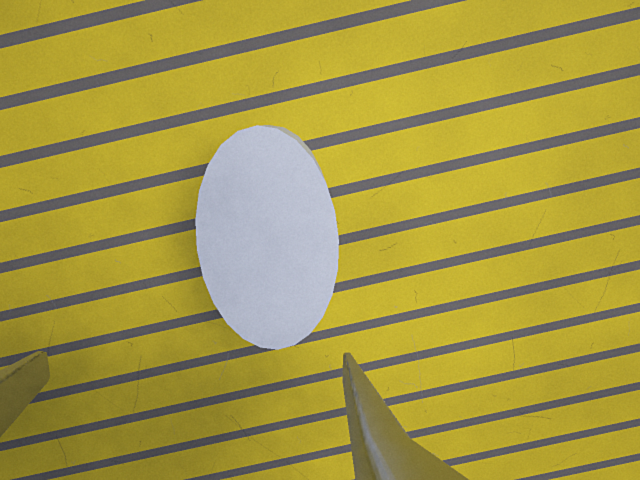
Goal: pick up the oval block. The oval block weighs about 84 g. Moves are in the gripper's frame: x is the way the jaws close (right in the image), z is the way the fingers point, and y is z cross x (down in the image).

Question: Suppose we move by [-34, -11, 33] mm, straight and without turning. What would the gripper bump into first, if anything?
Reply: The oval block

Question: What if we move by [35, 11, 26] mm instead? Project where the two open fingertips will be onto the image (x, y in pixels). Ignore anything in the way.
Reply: [186, 354] and [426, 355]
